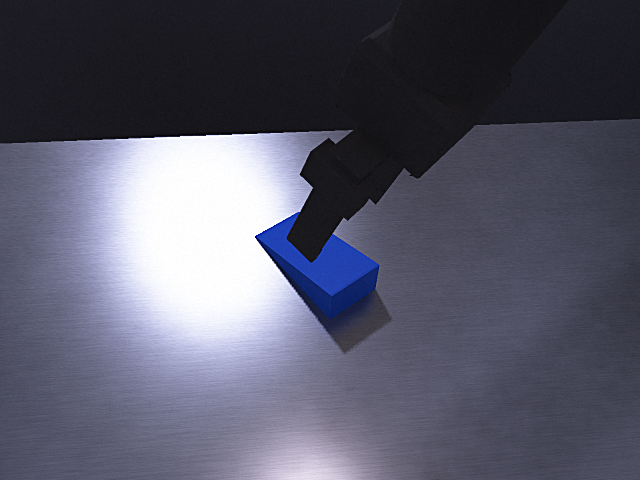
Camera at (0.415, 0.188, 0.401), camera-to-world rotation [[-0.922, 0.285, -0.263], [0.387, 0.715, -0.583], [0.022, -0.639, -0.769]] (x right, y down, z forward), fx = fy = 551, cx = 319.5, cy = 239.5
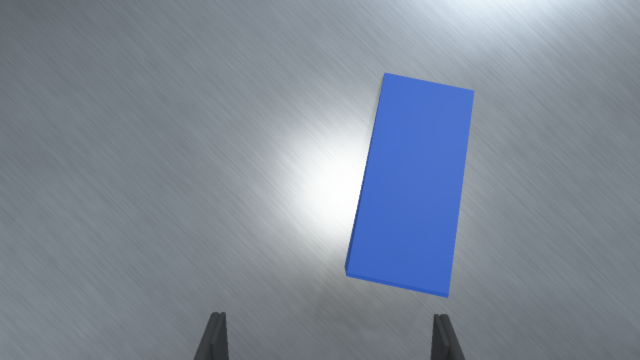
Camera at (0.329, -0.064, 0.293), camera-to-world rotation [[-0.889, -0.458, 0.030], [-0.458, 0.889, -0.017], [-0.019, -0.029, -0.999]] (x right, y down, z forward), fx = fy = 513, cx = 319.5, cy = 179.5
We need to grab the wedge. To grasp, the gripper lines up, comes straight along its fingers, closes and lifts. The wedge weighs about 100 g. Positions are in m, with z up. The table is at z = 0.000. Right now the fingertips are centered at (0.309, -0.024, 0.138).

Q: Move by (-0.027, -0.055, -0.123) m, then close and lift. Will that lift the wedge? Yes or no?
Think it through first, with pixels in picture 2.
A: Open fingertips: (363, 209) and (476, 210)
Their height above the table: 0.014 m
Way in: a finger hits the wedge at (359, 245).
Answer: No

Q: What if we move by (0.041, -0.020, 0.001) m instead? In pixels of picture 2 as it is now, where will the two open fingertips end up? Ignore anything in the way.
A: (137, 222) and (339, 223)

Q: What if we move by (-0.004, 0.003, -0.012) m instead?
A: (241, 347) and (430, 348)
